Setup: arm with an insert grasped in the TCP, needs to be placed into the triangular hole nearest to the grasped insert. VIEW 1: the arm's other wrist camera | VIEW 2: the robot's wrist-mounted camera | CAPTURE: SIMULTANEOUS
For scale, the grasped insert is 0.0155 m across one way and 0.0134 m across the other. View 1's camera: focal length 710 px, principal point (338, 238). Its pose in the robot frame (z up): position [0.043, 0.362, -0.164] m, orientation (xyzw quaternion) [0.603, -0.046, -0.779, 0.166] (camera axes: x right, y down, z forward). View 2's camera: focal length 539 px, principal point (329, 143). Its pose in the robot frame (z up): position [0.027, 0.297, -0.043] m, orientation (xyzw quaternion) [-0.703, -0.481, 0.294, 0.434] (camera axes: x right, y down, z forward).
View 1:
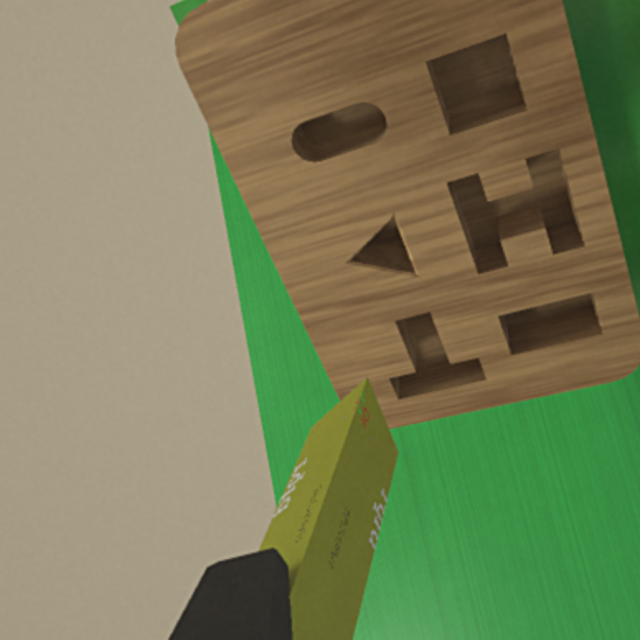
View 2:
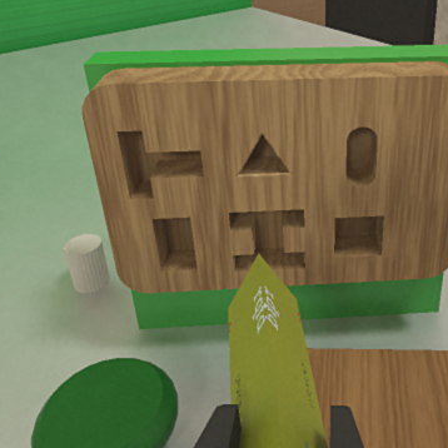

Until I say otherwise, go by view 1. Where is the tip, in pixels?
(358, 419)

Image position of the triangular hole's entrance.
(386, 251)

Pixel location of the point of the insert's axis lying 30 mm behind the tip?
(310, 560)

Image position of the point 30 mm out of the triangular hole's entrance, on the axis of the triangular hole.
(377, 321)

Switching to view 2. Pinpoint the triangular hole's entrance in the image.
(263, 161)

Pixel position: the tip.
(261, 287)

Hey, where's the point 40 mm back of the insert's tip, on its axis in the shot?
(280, 441)

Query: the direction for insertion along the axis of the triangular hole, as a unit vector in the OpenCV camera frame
[-0.08, -0.45, 0.89]

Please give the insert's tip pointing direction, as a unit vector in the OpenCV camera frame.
[-0.19, -0.36, 0.91]

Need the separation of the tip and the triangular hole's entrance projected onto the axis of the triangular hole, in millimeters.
60.4 mm

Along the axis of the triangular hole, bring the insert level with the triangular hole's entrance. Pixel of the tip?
(266, 159)

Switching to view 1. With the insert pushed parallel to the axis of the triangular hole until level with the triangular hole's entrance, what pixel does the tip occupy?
(382, 248)

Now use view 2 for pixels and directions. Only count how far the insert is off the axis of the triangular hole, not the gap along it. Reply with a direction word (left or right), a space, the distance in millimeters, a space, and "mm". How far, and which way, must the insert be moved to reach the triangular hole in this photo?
left 1.0 mm

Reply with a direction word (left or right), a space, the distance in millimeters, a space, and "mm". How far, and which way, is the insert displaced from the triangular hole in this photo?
right 1.0 mm

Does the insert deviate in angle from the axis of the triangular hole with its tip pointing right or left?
Left

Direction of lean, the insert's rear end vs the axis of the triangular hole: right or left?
Right

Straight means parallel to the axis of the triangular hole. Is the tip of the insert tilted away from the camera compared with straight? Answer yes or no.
yes

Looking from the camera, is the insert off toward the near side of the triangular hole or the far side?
Near side

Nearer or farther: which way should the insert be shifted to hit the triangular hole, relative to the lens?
Farther

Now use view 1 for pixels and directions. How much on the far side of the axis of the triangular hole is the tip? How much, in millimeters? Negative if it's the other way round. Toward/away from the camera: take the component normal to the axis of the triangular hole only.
-0.6
